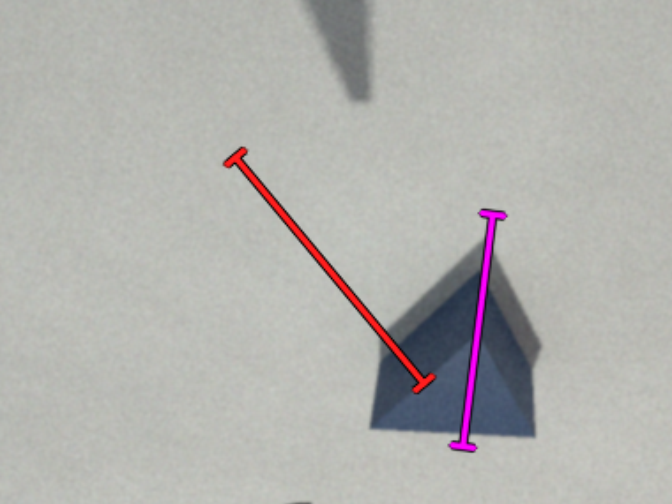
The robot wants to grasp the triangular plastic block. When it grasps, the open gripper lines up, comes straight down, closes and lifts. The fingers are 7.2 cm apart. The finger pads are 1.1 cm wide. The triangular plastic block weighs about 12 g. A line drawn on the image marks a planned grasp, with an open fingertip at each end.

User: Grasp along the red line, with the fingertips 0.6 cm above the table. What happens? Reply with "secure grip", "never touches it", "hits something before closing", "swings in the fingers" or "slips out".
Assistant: hits something before closing
